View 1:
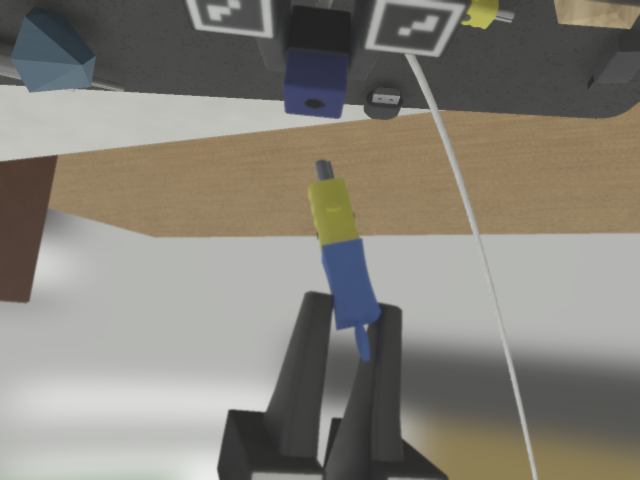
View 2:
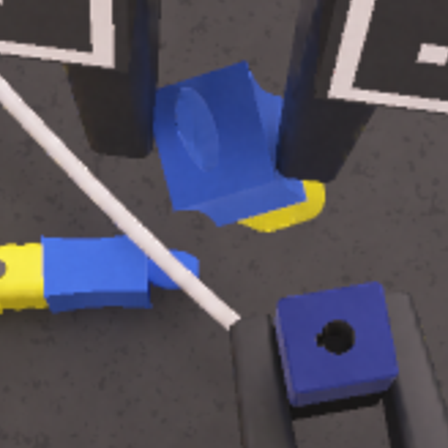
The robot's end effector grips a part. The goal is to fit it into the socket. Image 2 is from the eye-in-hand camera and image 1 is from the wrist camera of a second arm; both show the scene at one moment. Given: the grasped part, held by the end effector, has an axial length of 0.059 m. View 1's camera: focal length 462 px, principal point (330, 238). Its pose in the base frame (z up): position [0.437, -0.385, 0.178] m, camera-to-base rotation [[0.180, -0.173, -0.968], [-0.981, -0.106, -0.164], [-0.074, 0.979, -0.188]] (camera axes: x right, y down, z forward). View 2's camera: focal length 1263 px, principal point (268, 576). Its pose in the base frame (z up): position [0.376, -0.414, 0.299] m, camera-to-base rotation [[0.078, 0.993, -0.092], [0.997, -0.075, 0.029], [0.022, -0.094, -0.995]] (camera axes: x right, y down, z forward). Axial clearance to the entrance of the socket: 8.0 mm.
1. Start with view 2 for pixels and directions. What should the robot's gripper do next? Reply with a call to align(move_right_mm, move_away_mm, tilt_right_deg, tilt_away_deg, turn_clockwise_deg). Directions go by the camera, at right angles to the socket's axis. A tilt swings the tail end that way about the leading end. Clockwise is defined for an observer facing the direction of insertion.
align(11.3, -16.5, 9, 16, 3)
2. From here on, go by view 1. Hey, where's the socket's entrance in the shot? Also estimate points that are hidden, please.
(313, 104)
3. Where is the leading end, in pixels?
(321, 163)
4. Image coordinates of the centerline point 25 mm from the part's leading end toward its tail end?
(338, 238)
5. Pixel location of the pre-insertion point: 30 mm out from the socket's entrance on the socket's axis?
(304, 214)
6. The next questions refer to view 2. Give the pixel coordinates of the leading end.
(290, 189)
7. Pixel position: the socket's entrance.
(338, 337)
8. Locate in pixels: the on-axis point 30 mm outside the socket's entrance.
(359, 278)
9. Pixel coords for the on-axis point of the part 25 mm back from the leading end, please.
(255, 166)
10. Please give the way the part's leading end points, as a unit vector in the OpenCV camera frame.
[0.19, -0.19, 0.96]
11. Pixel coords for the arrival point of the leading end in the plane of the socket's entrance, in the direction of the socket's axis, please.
(288, 208)
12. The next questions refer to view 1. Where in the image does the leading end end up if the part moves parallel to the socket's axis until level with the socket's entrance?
(323, 138)
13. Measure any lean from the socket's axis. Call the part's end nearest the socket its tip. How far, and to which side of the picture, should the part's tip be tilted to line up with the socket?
15° to the right
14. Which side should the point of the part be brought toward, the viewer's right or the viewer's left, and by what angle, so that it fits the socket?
The viewer's right, 15°
